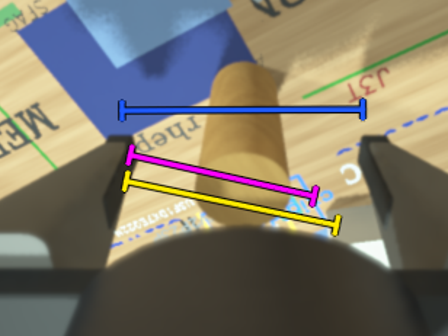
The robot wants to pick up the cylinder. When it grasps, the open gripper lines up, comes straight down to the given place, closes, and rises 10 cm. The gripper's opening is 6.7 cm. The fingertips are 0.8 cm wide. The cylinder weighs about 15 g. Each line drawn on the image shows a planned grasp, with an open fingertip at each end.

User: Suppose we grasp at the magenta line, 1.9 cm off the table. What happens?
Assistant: It slips out as the fingers close.
